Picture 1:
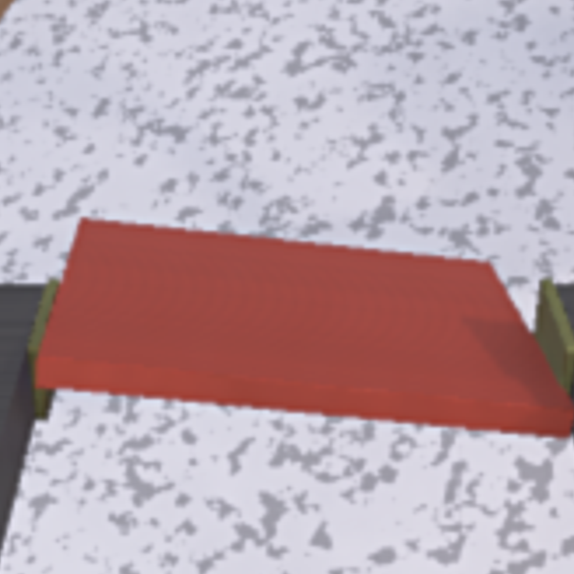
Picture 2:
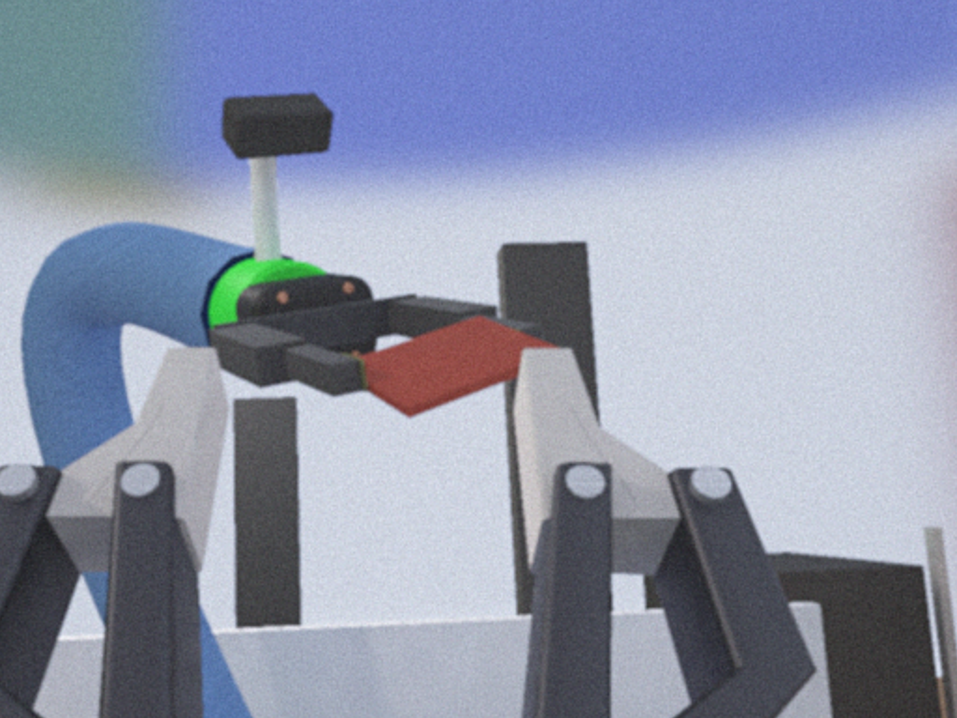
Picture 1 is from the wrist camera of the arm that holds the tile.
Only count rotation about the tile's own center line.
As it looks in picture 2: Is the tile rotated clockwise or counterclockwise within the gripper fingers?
Counterclockwise
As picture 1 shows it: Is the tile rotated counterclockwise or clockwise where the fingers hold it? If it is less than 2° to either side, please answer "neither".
Clockwise
